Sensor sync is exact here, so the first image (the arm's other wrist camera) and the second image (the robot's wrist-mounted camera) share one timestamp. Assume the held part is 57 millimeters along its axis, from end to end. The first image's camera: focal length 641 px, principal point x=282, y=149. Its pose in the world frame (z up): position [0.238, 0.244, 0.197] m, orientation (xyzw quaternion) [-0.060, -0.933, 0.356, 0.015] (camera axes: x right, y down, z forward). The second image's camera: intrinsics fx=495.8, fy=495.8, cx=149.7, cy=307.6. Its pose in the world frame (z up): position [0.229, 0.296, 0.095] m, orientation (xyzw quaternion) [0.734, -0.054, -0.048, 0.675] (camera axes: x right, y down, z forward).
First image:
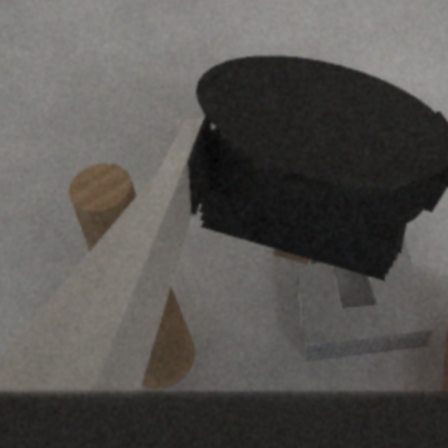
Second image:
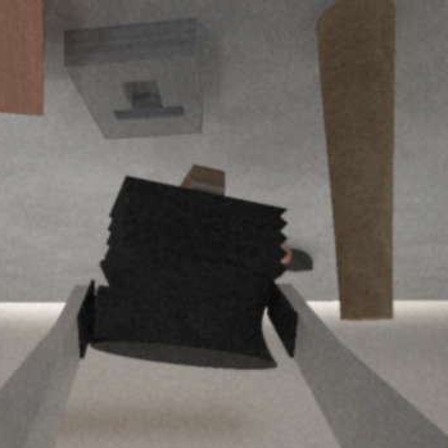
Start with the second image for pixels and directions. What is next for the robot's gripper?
Tilt the held part's tail end 4° right and 11° away from the camera, pivoting on its tip. Roll it 23° counterclockwise, as seen from its tail end. Move the held part 1.67 cm left and 0.09 cm away from the camera. Then slide it straight in.
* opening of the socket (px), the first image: x=351, y=272
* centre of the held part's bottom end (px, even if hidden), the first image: x=301, y=223
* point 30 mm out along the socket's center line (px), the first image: x=358, y=218
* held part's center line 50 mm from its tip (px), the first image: x=320, y=133
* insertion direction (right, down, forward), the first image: [0.01, 0.67, 0.75]
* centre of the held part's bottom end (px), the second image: x=196, y=185
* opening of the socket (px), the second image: x=145, y=101
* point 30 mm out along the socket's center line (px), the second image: x=145, y=188
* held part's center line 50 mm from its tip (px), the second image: x=187, y=333
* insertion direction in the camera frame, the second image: [0.00, -1.00, 0.08]
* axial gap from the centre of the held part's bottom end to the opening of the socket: 2.96 cm
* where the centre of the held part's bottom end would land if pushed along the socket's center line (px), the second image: x=195, y=99
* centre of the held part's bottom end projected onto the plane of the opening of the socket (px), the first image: x=300, y=275
